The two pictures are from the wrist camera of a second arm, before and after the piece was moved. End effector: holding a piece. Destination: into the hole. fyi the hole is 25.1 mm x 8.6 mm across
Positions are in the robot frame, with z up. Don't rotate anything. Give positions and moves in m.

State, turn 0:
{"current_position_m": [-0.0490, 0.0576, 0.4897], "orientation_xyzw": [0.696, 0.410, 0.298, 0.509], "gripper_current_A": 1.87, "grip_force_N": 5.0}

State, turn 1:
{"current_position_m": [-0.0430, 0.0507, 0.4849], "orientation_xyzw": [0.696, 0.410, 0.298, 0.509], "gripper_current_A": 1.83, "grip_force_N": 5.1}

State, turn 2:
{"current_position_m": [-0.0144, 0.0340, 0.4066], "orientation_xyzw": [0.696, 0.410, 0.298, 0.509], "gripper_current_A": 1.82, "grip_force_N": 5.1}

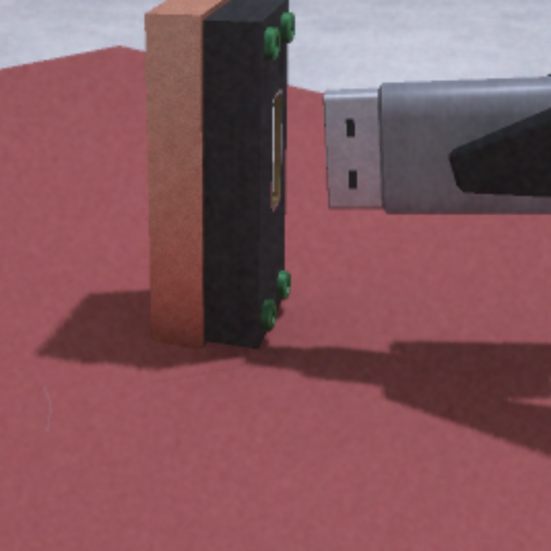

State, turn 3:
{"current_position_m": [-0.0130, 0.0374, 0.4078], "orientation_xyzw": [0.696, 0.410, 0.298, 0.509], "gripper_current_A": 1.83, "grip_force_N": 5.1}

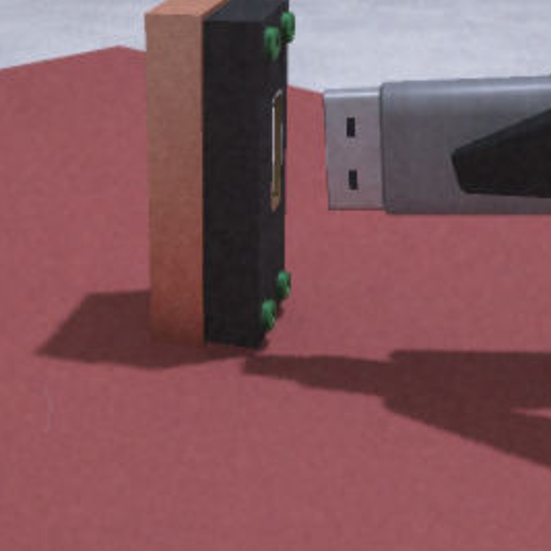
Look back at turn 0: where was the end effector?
[-0.0490, 0.0576, 0.4897]
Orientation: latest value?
[0.696, 0.410, 0.298, 0.509]
